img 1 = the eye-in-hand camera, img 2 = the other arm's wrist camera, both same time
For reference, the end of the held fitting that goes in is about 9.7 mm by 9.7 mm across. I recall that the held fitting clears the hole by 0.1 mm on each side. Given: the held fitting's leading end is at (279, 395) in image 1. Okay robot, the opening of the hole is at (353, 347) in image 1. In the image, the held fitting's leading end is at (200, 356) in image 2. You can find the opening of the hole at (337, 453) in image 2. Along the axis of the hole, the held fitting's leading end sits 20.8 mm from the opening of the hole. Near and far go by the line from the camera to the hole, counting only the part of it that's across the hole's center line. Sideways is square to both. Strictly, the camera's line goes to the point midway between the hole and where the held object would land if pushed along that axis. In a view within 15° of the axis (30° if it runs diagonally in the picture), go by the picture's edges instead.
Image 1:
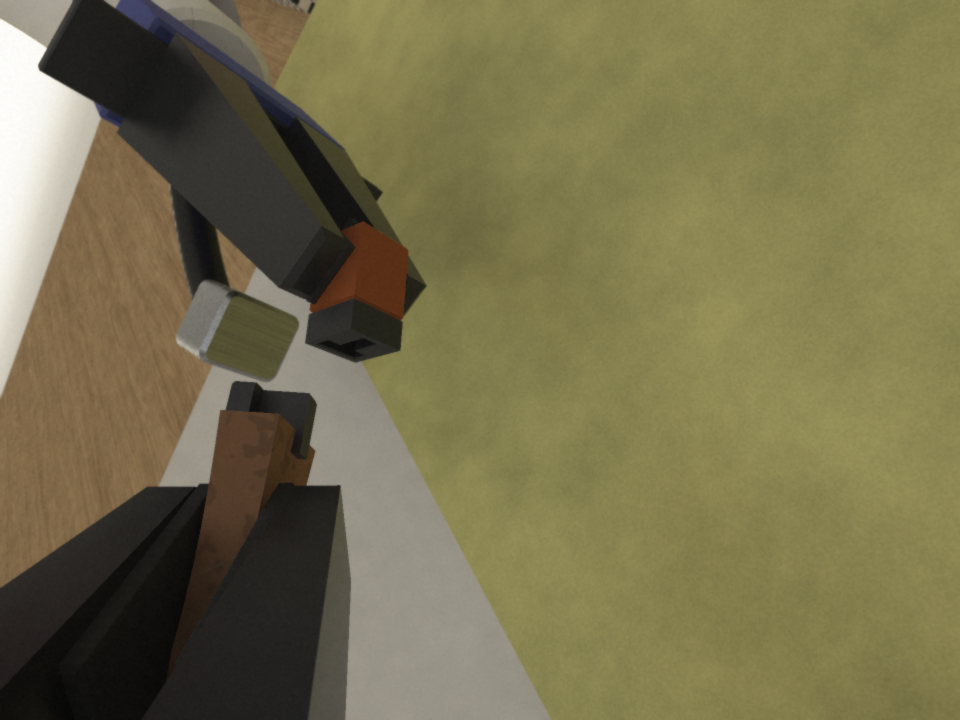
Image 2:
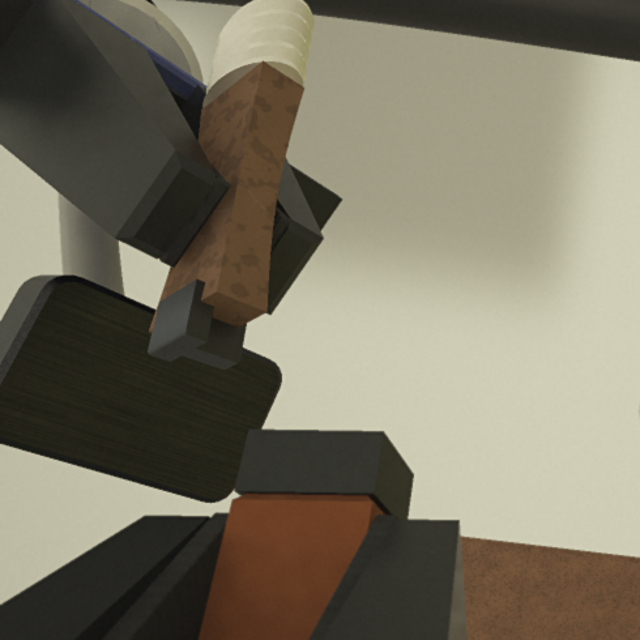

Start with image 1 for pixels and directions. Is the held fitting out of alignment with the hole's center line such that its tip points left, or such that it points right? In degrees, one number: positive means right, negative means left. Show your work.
Tip at (279, 395)
10 mm back along its center line: (265, 465)
If it were straight, that would be at (269, 466)
The difference has a component of 4.4 px left
At about 7.86 px/mm, that's 4.4 / 7.86 = 0.6 mm
Its rear end leans asin(0.6 / 10) = 3° that way, so its tip points right
So: 3

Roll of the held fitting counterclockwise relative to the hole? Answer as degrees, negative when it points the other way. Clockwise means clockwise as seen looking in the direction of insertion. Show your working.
Across its tip, its midline runs from (247, 392) to (312, 397)
Matched to the hole, that would run from (260, 399) to (301, 390)
So it's rolled about 36° clockwise
So: -36

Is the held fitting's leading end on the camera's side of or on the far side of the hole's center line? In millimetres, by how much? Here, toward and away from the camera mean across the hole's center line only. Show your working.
Image 1: tip at (279, 395), hole at (353, 347)
Image 2: tip at (200, 356), hole at (337, 453)
Let g be the gap along the axis, d the offset away from image 1's camera, and s the offset to the right in image 1
s ≈ -10.6 mm
In image 1 it looks 7.7 mm out along the axis: 0.94 g + 0.35 d + 0.02 s = 7.7
In image 2 it looks -20.1 mm across the axis (right is positive): 0.3 d + 0.95 s = -20.1
Solving: g = 20.9 mm, d = -33.4 mm
So: camera's side, 33.4 mm

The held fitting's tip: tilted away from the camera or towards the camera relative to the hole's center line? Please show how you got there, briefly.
Tip at (279, 395)
10 mm back along its center line: (265, 465)
If it were straight, that would be at (269, 466)
The difference has a component of 0.5 px towards the camera
At about 1.35 px/mm, that's 0.5 / 1.35 = 0.4 mm
Its rear end leans asin(0.4 / 10) = 2° that way, so its tip points away from the camera
So: away

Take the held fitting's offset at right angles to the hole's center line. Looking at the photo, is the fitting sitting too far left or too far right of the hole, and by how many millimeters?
Too far left, 10.6 mm

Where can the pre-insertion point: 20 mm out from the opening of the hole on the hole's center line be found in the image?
(342, 445)

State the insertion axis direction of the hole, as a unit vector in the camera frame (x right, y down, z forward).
[0.03, -0.94, 0.35]

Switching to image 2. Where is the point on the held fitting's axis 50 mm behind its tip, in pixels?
(255, 85)

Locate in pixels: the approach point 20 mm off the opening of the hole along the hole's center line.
(367, 290)

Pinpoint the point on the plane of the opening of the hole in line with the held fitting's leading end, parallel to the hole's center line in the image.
(158, 503)

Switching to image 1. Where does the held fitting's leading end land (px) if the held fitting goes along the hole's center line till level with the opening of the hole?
(299, 262)

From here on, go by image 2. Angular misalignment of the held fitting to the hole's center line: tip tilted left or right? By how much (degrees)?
right, 4 degrees

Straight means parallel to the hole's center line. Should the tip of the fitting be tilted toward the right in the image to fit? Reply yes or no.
no
